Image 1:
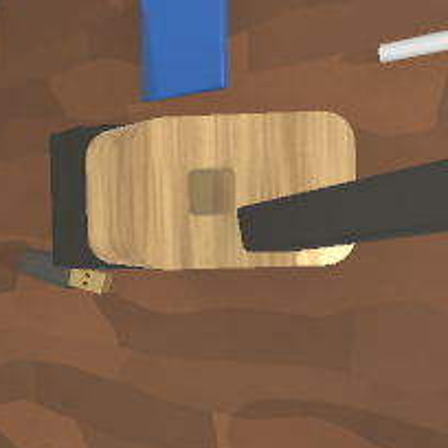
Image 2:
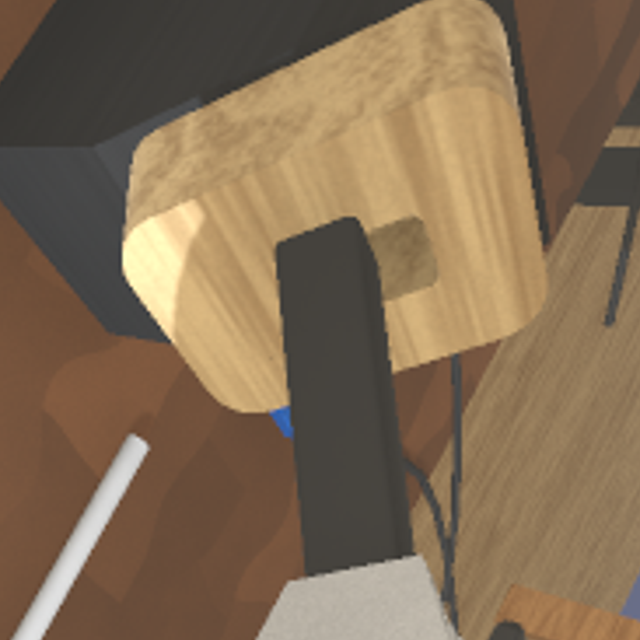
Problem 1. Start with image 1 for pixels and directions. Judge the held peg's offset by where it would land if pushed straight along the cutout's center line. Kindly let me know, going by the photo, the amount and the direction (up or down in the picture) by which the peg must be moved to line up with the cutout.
Up, 9 mm

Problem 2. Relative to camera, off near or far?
Far

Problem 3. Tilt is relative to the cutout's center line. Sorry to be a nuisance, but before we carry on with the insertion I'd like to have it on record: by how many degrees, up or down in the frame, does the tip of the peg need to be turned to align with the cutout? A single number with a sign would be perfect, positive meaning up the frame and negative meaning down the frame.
+11°

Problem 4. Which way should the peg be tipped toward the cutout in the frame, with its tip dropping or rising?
rising

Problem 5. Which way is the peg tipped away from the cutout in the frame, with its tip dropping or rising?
dropping
